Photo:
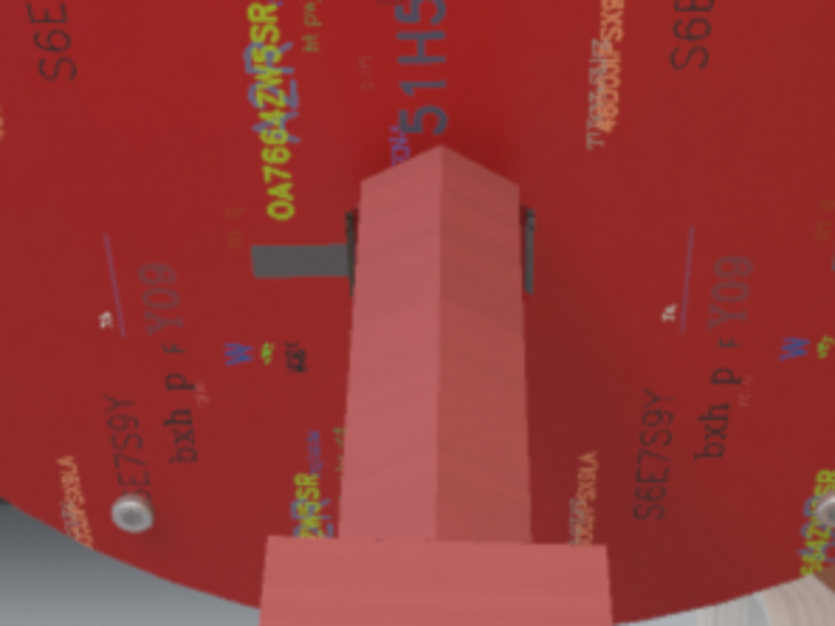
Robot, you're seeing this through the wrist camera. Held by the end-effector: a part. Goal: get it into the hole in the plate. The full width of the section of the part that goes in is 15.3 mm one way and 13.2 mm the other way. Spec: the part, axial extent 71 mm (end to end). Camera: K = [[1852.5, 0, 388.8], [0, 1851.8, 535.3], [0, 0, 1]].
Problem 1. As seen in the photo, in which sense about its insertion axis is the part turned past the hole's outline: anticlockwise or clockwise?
clockwise
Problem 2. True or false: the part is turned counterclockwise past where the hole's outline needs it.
False
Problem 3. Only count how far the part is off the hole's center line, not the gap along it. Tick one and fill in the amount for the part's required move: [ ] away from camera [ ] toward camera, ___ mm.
Away from camera, 5.9 mm
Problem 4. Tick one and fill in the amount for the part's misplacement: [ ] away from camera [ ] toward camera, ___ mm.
Toward camera, 5.9 mm
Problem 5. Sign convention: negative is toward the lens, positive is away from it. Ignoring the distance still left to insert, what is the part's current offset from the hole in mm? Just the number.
-5.9
